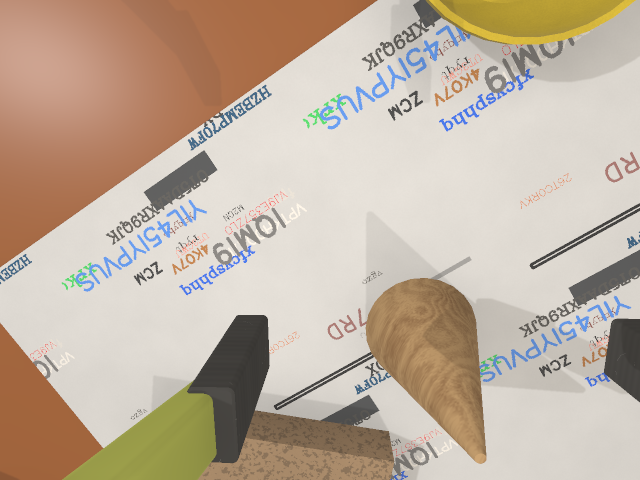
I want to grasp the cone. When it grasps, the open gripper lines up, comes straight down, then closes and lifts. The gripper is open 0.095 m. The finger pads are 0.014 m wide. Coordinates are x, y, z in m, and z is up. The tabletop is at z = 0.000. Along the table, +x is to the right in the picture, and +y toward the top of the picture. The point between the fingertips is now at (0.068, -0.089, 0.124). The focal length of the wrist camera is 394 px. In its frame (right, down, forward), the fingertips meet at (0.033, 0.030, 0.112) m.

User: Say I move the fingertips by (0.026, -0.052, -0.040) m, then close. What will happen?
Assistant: It's held firmly, and lifts cleanly.

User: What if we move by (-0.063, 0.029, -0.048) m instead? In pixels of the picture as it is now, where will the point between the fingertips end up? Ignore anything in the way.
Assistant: (250, 216)

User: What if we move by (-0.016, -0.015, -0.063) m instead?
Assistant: (364, 309)

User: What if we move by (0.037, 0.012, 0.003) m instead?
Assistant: (578, 312)

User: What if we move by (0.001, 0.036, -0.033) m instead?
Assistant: (422, 204)
